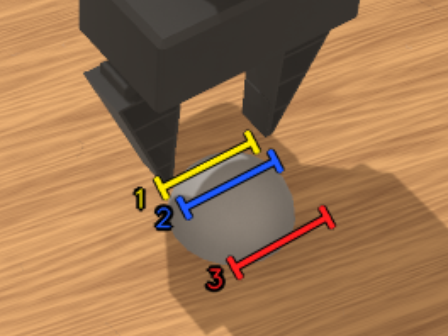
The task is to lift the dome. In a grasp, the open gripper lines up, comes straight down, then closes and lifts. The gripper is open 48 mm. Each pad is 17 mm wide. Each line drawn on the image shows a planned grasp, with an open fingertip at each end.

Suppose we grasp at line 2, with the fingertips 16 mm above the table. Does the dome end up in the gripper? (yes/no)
no
